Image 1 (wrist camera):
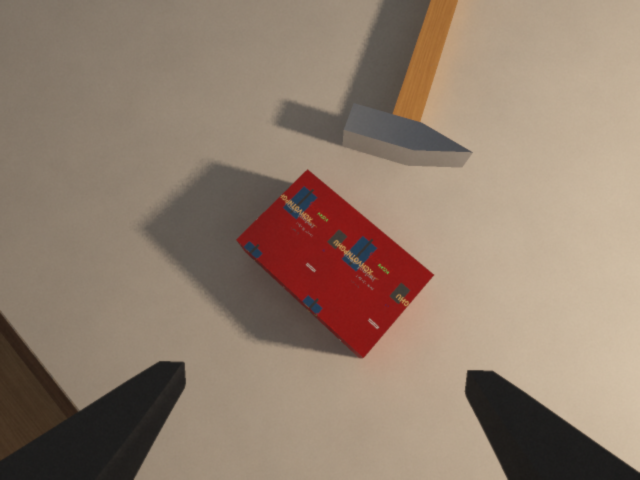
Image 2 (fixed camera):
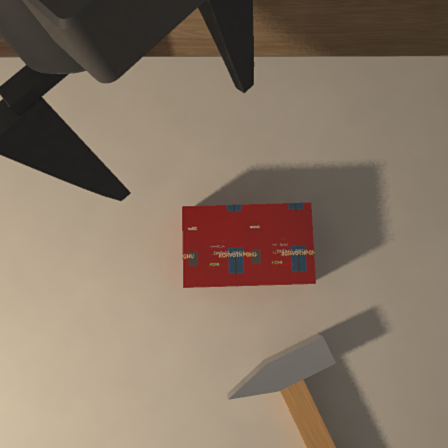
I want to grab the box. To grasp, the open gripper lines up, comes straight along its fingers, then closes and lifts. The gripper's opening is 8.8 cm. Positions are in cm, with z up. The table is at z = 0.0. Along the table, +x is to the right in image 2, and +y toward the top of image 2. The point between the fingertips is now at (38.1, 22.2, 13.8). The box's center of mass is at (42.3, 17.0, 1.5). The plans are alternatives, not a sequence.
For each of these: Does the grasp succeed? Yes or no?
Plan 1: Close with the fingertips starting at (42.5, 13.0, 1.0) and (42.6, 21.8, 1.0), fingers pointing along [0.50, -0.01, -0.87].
Yes
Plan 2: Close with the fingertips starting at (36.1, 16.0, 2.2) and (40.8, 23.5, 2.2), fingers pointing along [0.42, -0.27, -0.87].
No
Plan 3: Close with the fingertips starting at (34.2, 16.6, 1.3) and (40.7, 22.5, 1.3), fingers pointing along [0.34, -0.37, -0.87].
No
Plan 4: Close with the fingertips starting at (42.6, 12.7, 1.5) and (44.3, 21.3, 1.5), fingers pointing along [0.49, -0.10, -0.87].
Yes
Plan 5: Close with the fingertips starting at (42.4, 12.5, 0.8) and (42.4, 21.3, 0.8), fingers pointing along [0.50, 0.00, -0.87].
Yes
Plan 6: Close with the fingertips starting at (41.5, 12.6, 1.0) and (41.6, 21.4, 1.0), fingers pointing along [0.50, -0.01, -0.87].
Yes
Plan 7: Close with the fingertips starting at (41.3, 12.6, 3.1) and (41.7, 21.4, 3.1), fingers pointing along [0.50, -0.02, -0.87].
No
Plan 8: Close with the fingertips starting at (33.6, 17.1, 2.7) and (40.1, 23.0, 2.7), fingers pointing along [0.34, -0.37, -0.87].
No
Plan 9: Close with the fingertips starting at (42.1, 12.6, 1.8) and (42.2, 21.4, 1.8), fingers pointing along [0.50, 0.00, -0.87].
Yes
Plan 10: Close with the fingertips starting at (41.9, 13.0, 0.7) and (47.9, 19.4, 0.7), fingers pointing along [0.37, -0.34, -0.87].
No
